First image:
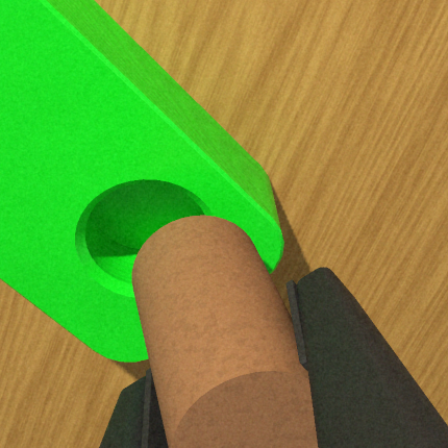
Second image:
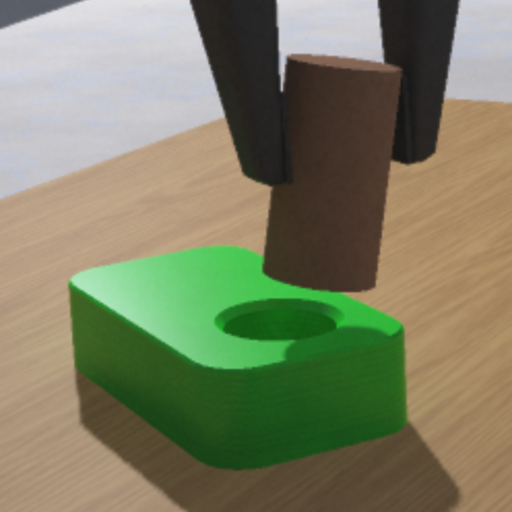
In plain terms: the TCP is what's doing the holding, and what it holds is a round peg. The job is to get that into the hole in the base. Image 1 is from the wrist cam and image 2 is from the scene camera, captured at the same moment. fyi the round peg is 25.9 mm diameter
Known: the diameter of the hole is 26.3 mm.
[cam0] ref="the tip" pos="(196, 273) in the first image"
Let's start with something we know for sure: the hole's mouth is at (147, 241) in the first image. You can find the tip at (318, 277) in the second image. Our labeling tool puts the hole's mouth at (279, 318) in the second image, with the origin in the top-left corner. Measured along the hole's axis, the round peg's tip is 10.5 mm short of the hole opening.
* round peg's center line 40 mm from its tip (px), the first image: (242, 402)
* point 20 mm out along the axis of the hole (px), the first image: (146, 302)
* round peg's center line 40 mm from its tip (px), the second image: (339, 103)
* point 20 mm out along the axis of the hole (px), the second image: (275, 235)
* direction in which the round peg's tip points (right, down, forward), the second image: [-0.10, 0.99, 0.12]
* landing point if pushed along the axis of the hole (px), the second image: (320, 321)
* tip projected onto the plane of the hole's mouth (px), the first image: (194, 243)
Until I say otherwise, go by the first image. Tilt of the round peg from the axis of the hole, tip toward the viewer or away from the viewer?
away
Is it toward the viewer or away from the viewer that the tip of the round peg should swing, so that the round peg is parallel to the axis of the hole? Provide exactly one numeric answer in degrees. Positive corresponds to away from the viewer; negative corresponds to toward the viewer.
-6
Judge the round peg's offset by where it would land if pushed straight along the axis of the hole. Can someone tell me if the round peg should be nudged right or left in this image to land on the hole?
It should be nudged left.
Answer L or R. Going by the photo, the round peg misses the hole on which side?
R
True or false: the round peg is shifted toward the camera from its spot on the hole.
False
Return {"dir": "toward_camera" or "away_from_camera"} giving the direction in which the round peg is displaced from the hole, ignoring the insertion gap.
{"dir": "away_from_camera"}
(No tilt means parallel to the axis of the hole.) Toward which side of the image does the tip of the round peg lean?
Left
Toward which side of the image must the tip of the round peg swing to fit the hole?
Right
